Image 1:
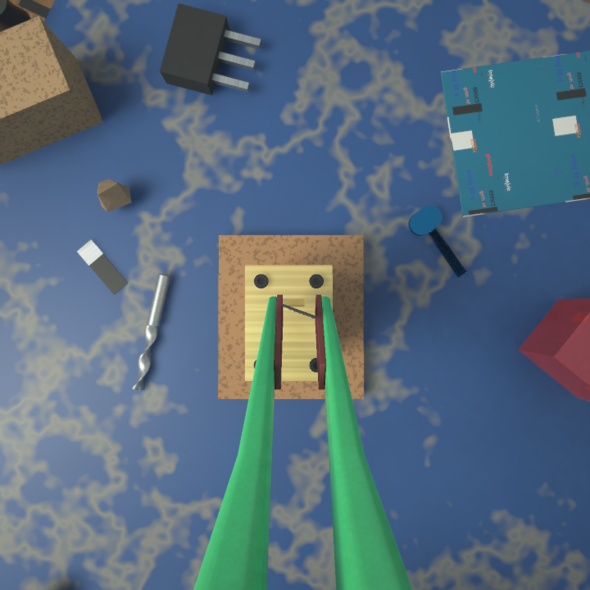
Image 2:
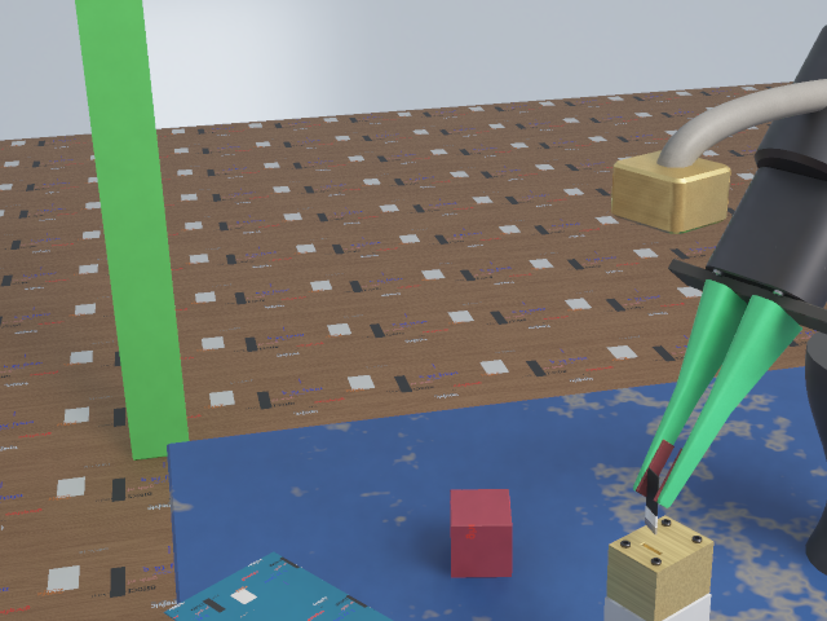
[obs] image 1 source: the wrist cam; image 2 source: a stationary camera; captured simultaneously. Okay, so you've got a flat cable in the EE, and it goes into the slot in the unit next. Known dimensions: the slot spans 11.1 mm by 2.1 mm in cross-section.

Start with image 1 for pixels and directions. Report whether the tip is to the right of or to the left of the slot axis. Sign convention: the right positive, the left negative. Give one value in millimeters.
3.9
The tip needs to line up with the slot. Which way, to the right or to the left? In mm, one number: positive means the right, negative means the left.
-3.9
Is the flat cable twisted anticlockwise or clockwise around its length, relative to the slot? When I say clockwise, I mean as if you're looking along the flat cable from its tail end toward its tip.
Clockwise
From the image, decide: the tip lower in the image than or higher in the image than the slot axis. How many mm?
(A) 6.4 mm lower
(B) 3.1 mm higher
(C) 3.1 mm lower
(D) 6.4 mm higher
C
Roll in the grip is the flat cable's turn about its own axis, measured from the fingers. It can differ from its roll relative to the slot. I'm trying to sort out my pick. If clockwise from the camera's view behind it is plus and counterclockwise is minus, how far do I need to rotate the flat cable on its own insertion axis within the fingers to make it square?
-20°
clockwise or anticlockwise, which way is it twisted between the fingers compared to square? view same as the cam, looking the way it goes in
clockwise
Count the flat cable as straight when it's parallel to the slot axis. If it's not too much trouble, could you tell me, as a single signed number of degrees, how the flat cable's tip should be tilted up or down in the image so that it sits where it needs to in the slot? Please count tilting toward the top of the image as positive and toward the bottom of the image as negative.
+2°
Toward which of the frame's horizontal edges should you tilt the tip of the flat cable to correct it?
Toward the top edge
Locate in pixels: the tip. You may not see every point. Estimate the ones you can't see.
x=299, y=312
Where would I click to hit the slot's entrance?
x=288, y=302
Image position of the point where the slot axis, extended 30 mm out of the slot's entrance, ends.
x=286, y=302
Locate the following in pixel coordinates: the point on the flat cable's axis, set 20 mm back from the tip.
x=299, y=311
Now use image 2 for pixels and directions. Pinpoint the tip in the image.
x=650, y=529
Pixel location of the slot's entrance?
x=651, y=548
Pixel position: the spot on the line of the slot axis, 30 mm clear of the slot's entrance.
x=654, y=492
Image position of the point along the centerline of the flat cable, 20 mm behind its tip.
x=652, y=492
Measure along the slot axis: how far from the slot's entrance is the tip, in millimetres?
7.3 mm
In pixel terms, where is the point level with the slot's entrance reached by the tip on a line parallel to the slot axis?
x=649, y=542
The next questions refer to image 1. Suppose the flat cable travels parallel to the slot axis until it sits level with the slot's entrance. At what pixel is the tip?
x=299, y=311
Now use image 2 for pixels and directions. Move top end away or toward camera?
away
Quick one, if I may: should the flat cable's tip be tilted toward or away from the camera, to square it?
Toward
